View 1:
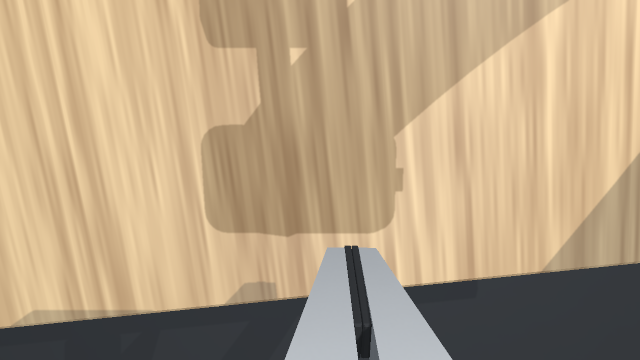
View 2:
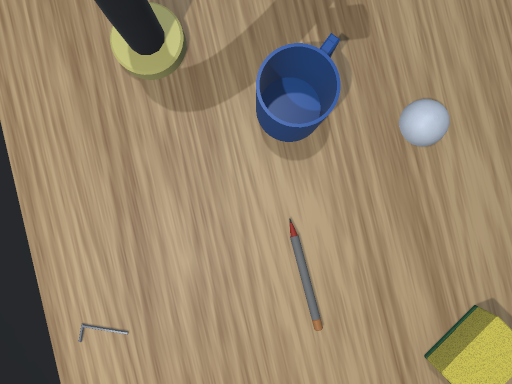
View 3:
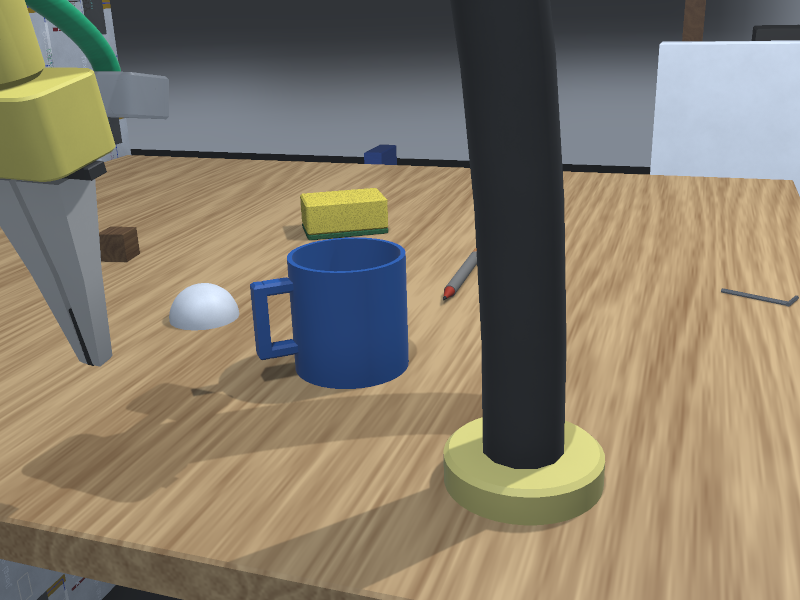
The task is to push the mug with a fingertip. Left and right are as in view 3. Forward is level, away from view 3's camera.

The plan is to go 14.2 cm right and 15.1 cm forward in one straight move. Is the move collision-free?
No
